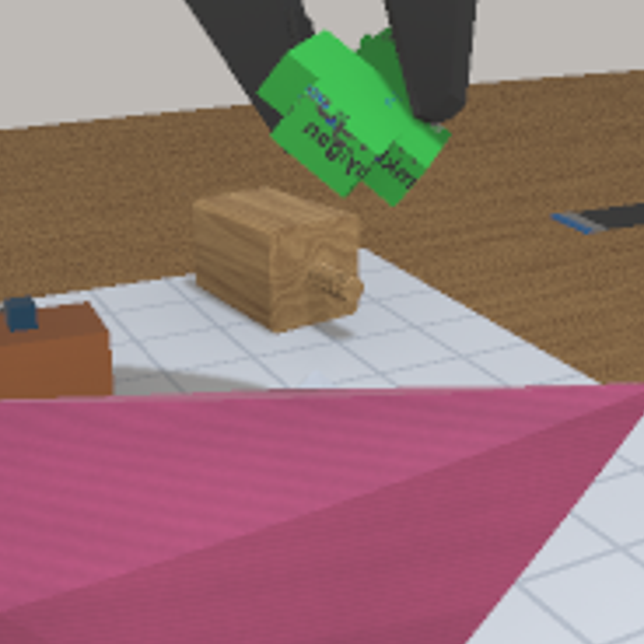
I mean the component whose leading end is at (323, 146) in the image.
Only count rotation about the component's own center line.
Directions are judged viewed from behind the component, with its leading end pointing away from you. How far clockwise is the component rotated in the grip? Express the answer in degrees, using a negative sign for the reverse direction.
29
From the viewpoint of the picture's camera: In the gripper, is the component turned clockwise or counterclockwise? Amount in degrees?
29° counterclockwise
